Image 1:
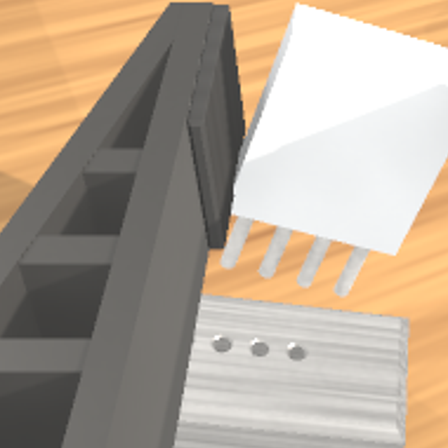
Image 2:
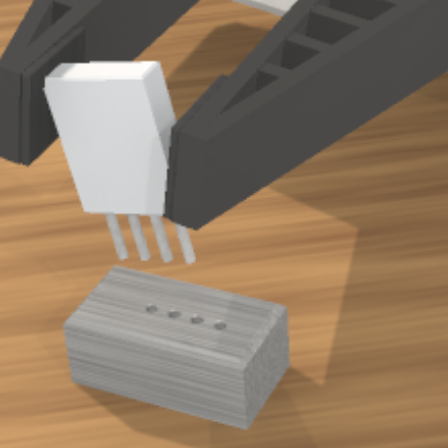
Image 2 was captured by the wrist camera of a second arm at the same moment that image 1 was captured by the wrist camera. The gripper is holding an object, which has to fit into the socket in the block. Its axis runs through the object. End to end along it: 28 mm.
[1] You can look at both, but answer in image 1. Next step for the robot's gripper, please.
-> Swing the object's top 11 degrees left, pivoting on its lower end. Move the object 3 mm left and 1 mm closer to the camera. Then push it straight in.
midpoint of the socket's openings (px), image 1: (241, 345)
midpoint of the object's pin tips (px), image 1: (285, 276)
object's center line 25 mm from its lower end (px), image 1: (376, 76)
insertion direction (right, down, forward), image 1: [-0.18, 0.75, 0.64]
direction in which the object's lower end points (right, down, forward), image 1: [-0.36, 0.71, 0.60]
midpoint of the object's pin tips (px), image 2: (156, 258)
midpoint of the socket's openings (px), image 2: (185, 316)
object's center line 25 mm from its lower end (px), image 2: (106, 92)
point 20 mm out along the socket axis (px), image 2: (173, 194)
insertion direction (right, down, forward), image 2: [0.06, 0.81, 0.59]
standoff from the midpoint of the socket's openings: 10 mm
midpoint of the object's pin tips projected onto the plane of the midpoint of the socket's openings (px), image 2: (162, 314)
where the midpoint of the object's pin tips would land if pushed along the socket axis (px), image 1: (275, 342)
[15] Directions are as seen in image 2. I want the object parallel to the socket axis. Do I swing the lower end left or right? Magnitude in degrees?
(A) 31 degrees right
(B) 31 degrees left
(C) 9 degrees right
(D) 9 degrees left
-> D
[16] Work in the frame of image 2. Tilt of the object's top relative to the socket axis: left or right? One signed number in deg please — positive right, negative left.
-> -9
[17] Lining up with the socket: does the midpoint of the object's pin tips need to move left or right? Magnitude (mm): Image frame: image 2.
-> right, 3 mm
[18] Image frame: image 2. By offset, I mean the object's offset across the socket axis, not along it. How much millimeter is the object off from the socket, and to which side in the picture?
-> 3 mm to the left
